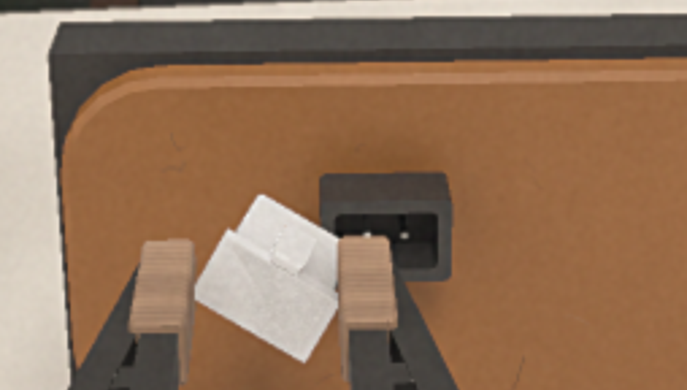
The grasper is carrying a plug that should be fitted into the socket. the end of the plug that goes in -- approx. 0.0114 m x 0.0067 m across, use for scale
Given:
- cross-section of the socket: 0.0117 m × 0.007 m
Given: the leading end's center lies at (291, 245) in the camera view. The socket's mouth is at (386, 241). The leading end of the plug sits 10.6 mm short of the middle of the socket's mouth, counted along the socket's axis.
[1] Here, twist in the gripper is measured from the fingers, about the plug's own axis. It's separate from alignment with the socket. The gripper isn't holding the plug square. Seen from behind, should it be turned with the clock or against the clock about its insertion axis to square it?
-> It should be turned against the clock.
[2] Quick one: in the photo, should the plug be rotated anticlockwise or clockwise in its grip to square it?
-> It should be rotated anticlockwise in its grip.
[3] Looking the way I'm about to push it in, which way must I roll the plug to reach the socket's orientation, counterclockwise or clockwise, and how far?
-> Counterclockwise, 29°.
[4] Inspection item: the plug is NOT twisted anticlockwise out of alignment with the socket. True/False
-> True
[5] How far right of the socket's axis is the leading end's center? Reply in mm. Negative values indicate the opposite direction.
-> -10.3
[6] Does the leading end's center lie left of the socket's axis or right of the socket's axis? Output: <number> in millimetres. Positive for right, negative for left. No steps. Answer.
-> -10.3
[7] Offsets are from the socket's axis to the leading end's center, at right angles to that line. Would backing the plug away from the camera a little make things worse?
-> No
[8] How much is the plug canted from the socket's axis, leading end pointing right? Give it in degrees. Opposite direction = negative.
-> +8
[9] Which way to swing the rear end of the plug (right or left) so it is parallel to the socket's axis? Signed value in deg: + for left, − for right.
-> -8
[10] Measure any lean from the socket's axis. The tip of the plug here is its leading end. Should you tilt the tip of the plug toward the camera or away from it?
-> toward
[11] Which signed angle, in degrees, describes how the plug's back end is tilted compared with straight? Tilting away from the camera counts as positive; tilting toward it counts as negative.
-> -8°
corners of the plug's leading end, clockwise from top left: (260, 191), (353, 246), (323, 297), (230, 243)
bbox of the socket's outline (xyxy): [334, 212, 438, 270]
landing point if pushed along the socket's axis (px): (291, 203)
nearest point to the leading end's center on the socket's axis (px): (391, 285)
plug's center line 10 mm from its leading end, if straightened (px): (291, 288)
